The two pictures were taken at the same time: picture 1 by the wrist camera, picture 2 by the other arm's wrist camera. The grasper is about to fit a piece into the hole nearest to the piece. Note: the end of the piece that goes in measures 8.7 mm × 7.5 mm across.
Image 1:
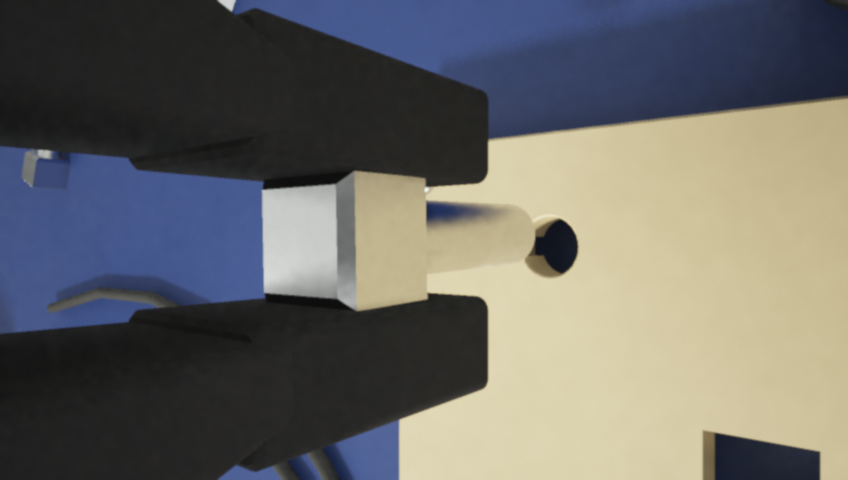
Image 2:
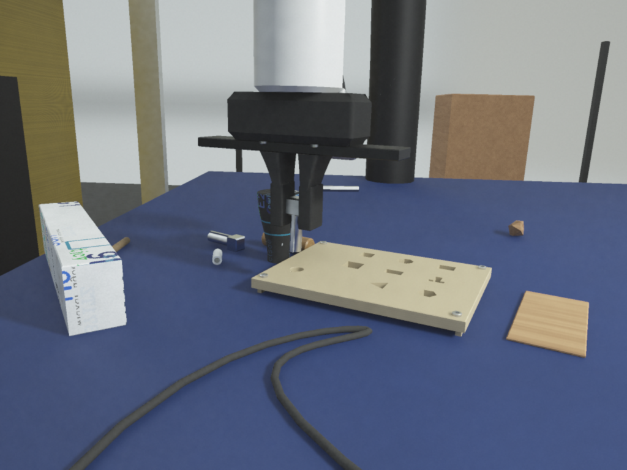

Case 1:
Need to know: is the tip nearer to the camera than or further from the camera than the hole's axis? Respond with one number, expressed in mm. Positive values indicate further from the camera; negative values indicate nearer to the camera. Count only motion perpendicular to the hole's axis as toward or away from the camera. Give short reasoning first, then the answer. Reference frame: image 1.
Image 1: tip at (507, 234), hole at (548, 246)
Image 2: tip at (295, 250), hole at (297, 269)
Let g be the gap along the axis, d the offset away from image 1's camera, and s the offset downward in image 1
s ≈ -1.6 mm
In image 1 it looks 5.0 mm out along the axis: 0.44 g + 0.9 d + 0.02 s = 5.0
In image 2 it looks 11.9 mm out along the axis: 0.95 g - 0.29 d - 0.15 s = 11.9
Solving: g = 12.2 mm, d = -0.4 mm
=> -0.4

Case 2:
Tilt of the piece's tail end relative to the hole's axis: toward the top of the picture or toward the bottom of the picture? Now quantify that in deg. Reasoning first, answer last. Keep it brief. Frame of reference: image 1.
Tip at (507, 234)
30 mm back along its center line: (335, 240)
If it were straight, that would be at (329, 231)
The difference has a component of 8.6 px toward the bottom of the picture
At about 11.76 px/mm, that's 8.6 / 11.76 = 0.7 mm
Its tail end leans asin(0.7 / 30) = 1° that way, so its tip points toward the top of the picture
=> Down, 1°

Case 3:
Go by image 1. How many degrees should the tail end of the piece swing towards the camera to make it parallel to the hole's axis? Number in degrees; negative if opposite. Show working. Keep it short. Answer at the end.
Tip at (507, 234)
30 mm back along its center line: (335, 240)
If it were straight, that would be at (329, 231)
The difference has a component of 6.2 px nearer to the camera
At about 8.15 px/mm, that's 6.2 / 8.15 = 0.8 mm
Its tail end leans asin(0.8 / 30) = 2° that way, so its tip points further from the camera
=> -2
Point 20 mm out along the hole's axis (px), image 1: (470, 248)
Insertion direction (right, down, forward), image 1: [0.62, 0.00, 0.79]
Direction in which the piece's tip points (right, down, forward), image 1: [0.60, -0.02, 0.80]
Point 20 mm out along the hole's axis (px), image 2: (297, 239)
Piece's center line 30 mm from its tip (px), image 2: (297, 203)
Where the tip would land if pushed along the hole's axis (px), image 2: (295, 268)
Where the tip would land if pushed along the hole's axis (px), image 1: (551, 234)

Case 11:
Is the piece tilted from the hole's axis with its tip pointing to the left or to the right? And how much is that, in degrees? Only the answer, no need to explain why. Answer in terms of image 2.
Left, 2°

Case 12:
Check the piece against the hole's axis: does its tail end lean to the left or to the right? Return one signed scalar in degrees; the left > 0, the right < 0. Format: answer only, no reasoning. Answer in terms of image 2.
-2

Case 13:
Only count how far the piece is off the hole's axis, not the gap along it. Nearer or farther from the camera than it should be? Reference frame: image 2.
farther
